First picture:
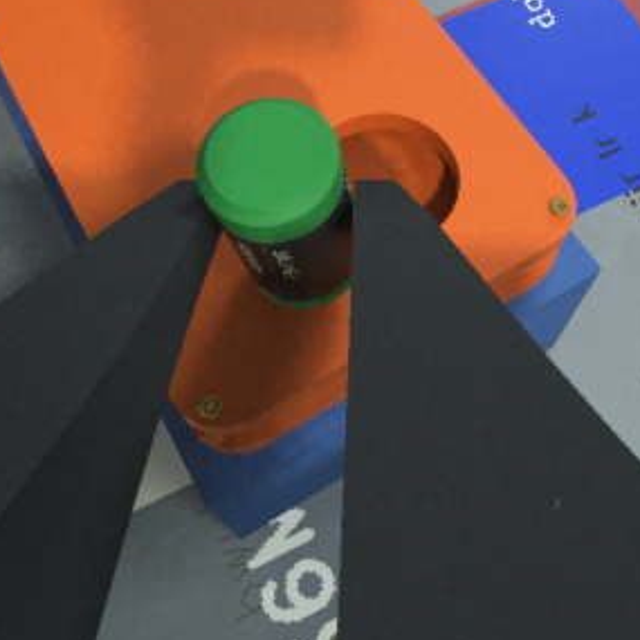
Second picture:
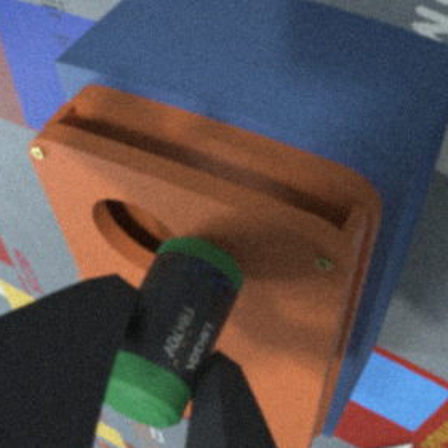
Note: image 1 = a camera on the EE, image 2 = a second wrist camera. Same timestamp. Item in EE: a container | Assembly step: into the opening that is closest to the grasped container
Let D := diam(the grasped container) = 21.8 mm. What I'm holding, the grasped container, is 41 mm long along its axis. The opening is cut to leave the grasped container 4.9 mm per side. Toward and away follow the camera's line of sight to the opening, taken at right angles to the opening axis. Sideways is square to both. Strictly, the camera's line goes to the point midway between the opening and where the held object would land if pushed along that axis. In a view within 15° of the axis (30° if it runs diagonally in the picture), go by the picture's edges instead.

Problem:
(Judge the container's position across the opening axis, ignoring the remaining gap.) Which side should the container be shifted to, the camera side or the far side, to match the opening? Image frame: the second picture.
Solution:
The far side, 18 mm.
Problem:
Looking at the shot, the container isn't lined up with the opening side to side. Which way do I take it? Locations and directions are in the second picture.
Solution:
Left
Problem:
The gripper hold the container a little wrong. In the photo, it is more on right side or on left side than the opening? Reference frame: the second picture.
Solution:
Right side
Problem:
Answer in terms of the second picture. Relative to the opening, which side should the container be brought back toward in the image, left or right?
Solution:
Left
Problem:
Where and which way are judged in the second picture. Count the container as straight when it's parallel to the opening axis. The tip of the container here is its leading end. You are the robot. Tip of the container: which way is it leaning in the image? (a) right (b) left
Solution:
b
